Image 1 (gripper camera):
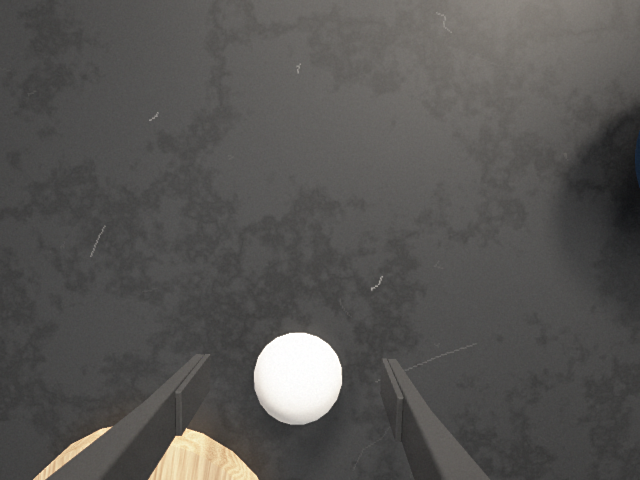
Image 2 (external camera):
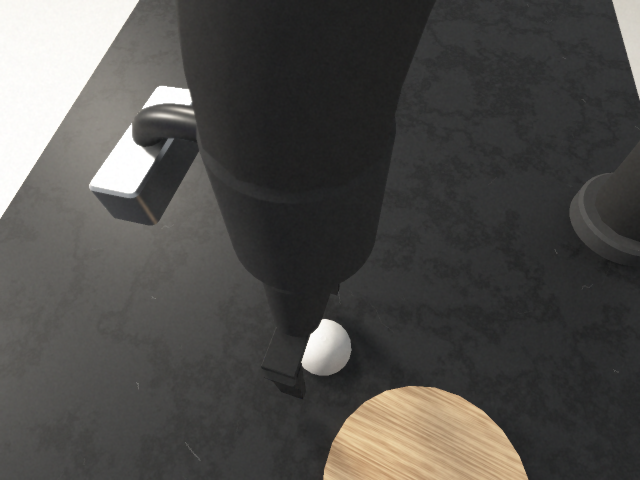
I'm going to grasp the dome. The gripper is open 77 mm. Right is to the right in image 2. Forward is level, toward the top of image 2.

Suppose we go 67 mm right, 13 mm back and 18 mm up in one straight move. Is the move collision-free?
Yes
